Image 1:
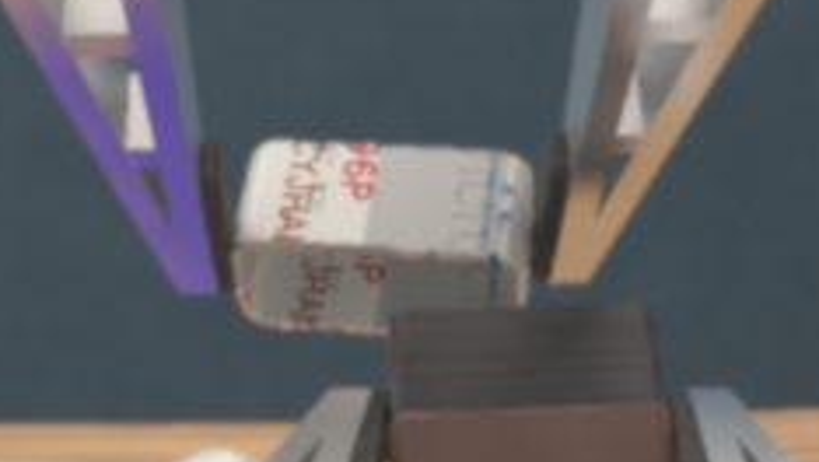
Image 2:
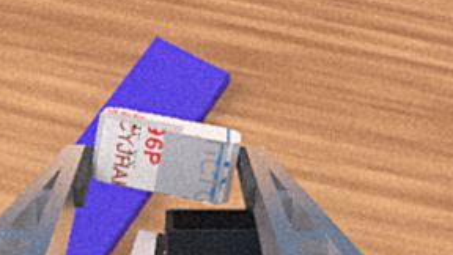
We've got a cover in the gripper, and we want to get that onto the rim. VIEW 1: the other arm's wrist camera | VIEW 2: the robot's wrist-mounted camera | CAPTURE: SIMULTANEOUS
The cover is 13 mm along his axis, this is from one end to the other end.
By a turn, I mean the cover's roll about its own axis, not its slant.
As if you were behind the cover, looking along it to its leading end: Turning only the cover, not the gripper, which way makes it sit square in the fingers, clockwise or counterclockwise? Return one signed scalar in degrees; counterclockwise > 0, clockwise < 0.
5
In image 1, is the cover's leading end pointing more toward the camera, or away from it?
toward
